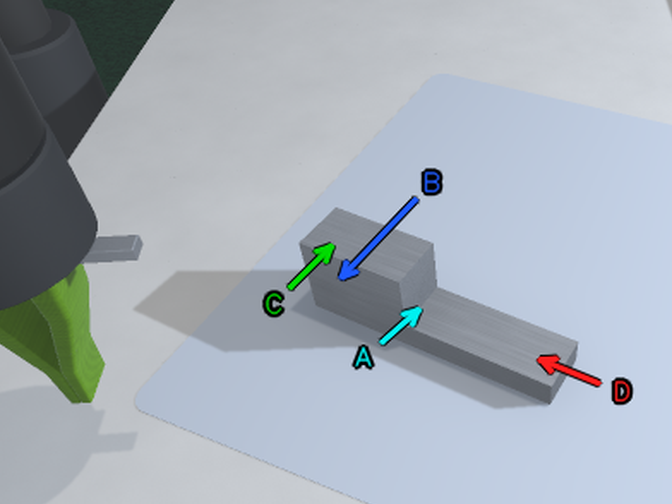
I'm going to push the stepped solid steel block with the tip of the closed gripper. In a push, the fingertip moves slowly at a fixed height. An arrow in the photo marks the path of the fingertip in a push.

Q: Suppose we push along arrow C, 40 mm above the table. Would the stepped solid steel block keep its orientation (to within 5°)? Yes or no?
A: No
